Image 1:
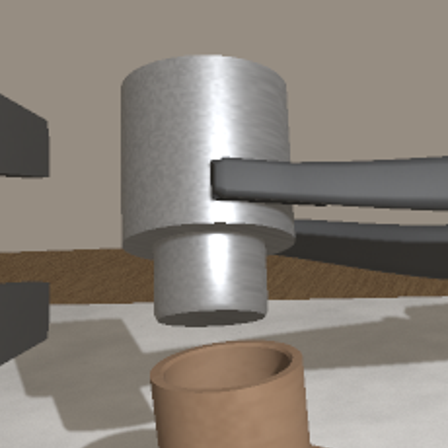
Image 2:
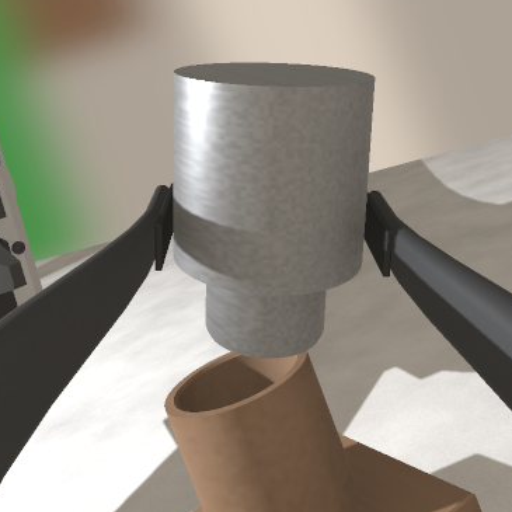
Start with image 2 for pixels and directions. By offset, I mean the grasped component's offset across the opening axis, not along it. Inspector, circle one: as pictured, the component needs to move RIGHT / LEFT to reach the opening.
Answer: Left
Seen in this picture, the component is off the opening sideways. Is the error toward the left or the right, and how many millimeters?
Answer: Toward the right, 9.7 mm
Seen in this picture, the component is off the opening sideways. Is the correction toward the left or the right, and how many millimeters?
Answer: Toward the left, 9.7 mm
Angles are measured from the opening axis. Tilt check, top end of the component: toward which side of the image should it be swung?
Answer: Left
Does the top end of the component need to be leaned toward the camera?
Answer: No
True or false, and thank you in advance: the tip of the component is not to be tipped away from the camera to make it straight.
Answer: True
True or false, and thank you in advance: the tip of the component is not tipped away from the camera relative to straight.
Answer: False
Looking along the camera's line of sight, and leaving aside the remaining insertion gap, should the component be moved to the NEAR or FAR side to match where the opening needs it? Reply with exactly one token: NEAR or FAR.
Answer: FAR
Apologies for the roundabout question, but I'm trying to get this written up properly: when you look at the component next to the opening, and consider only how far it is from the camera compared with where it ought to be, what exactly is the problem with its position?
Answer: It's too close to the camera
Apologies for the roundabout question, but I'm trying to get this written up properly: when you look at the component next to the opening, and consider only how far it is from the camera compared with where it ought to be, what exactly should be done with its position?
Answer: Move it farther from the camera
